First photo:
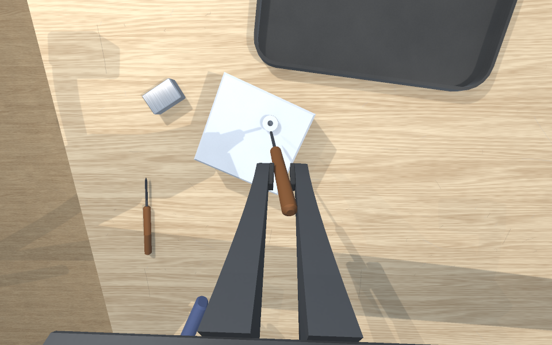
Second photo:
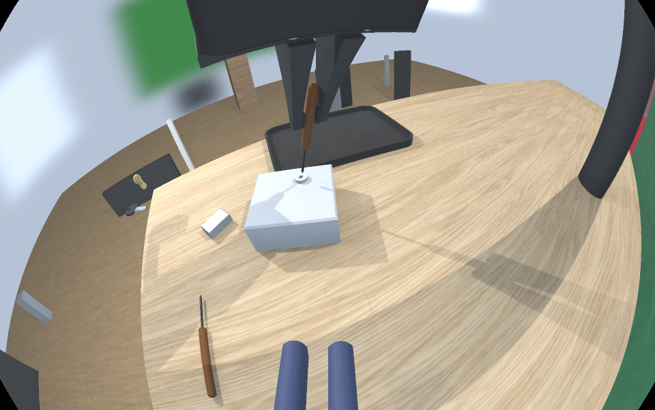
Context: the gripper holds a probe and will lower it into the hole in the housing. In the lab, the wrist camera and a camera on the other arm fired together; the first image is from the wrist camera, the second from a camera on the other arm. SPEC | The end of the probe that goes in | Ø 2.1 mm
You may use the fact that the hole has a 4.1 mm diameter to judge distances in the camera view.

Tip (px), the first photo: [270, 131]
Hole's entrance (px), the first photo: [270, 123]
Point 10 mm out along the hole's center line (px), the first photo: [269, 123]
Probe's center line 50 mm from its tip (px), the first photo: [279, 167]
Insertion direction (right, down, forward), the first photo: [0.03, -0.25, 0.97]
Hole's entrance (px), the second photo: [300, 176]
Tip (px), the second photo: [302, 173]
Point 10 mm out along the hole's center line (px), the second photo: [298, 167]
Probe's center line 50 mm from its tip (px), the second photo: [307, 127]
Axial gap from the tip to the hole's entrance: 7.0 mm
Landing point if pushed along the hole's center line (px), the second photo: [303, 179]
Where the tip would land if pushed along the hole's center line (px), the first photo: [271, 130]
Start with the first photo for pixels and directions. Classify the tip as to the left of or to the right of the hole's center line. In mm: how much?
Right, 0.7 mm
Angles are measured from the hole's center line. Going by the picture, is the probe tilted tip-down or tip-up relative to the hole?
tip-up
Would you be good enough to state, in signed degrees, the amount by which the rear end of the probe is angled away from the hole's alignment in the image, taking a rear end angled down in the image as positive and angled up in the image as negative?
+18°
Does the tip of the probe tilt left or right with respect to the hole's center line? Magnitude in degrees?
Left, 8°
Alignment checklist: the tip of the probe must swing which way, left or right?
right
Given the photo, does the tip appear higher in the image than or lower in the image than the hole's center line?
Lower
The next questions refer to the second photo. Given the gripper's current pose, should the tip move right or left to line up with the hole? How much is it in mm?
Left, 2.0 mm
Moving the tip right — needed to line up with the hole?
No
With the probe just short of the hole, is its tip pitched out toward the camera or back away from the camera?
Back away from the camera
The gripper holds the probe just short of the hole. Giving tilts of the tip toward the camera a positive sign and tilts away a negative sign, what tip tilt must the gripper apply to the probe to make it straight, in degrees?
+16°
